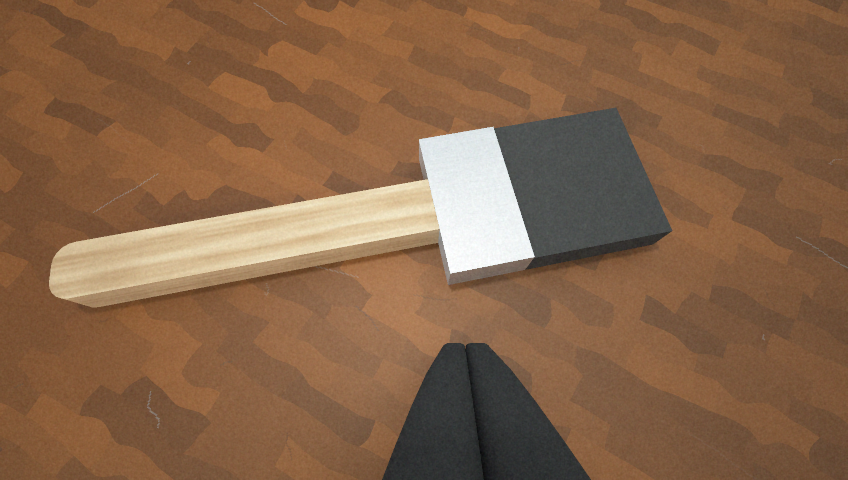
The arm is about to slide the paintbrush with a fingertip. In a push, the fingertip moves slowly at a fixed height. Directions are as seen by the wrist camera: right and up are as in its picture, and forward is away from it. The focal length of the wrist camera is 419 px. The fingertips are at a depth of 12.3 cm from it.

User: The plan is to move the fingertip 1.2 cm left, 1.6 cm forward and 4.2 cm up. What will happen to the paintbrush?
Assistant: It slides along with almost no turn.
